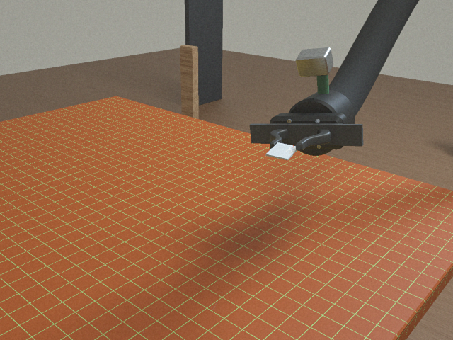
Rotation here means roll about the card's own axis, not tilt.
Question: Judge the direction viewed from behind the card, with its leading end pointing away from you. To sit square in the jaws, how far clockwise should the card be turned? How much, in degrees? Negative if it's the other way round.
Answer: 10
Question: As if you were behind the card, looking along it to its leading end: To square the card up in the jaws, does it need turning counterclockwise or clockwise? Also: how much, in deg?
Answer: clockwise, 10 degrees
